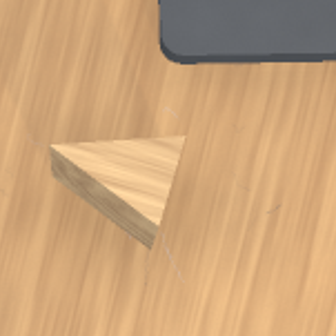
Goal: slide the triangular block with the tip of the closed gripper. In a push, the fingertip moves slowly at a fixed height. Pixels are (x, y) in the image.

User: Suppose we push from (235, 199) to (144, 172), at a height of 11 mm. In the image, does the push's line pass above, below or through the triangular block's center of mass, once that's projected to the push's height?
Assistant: Above it

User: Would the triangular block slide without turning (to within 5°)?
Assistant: No.
